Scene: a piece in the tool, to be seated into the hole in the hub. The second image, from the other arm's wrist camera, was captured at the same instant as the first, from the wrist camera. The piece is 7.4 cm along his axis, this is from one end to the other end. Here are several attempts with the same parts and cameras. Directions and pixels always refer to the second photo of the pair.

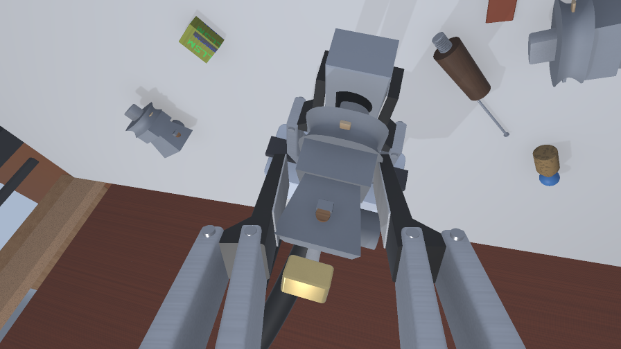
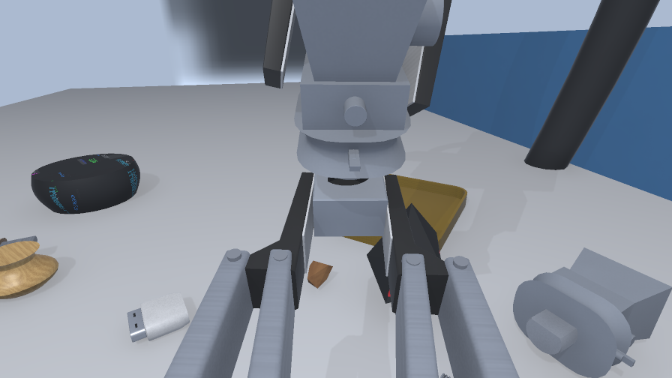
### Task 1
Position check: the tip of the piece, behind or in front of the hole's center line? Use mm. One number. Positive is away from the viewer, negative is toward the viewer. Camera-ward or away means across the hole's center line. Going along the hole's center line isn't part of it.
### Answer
-2.1
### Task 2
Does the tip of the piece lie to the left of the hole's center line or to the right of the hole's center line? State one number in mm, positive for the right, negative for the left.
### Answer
1.6
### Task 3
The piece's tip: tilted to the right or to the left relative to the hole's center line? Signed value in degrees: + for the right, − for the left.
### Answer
0
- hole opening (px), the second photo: (345, 168)
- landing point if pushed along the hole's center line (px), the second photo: (349, 171)
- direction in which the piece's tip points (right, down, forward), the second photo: [-0.02, 0.78, 0.62]

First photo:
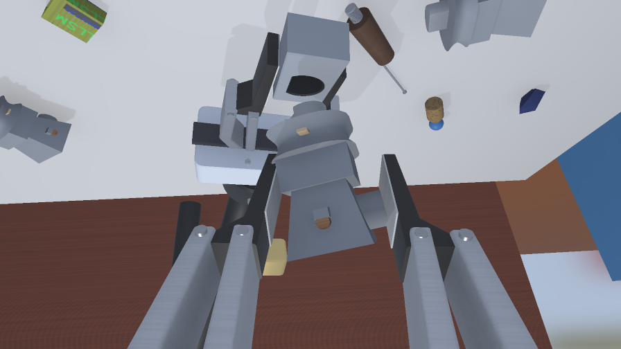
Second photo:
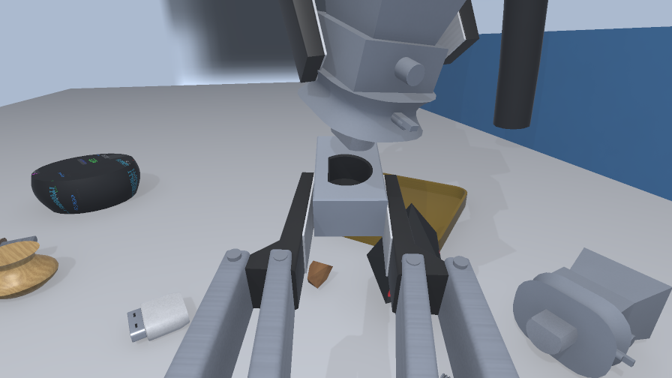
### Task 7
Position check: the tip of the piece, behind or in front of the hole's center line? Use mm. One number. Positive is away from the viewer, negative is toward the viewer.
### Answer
1.9
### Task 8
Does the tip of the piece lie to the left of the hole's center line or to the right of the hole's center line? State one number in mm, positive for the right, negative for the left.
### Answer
1.9
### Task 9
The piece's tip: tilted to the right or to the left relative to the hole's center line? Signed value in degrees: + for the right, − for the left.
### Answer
-11
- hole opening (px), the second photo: (345, 168)
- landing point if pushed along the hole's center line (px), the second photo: (350, 166)
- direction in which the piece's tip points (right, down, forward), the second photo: [-0.21, 0.81, 0.55]

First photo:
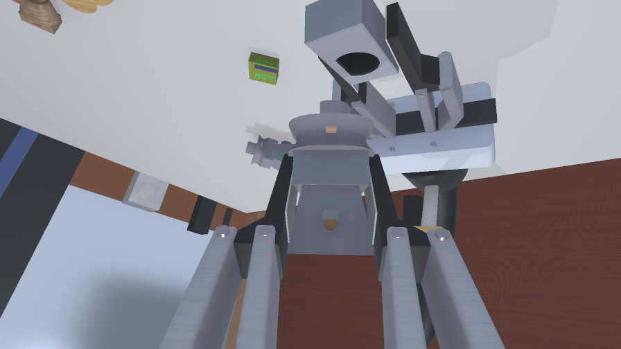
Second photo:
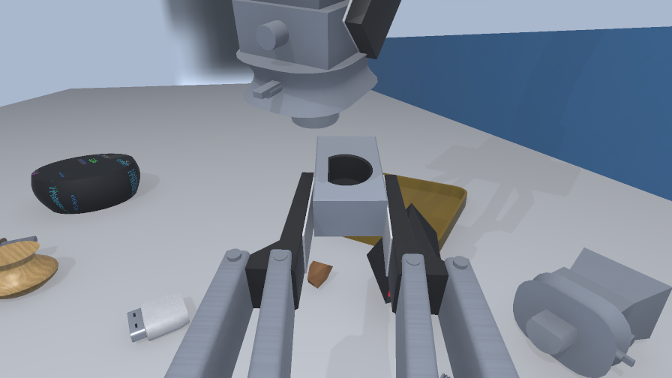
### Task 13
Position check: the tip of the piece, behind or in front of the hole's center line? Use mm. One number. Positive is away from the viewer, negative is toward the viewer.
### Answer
4.3
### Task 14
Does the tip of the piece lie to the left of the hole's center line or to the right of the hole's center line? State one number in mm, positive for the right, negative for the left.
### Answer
-12.8
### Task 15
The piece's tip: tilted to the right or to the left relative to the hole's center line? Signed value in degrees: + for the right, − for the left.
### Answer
0
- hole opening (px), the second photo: (345, 168)
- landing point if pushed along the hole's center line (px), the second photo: (316, 163)
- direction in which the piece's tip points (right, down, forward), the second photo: [-0.02, 0.78, 0.62]

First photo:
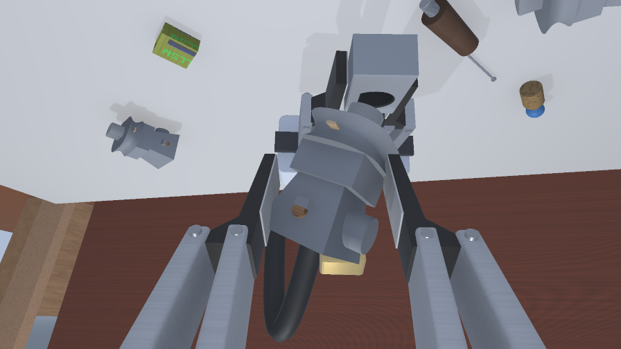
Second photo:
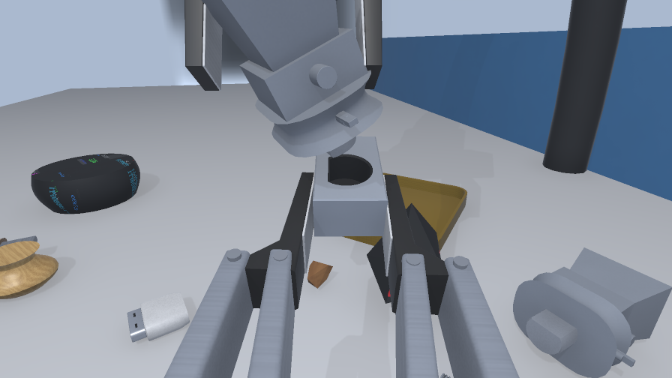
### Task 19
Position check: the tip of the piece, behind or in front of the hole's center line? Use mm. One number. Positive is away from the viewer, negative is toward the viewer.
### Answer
5.8
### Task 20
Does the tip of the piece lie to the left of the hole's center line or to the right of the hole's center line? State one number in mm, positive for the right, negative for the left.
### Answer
-4.5
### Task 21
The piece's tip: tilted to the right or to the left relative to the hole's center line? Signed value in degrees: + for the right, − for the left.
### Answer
22
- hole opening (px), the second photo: (345, 168)
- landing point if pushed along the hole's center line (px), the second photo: (335, 161)
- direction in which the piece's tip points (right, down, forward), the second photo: [0.36, 0.73, 0.58]
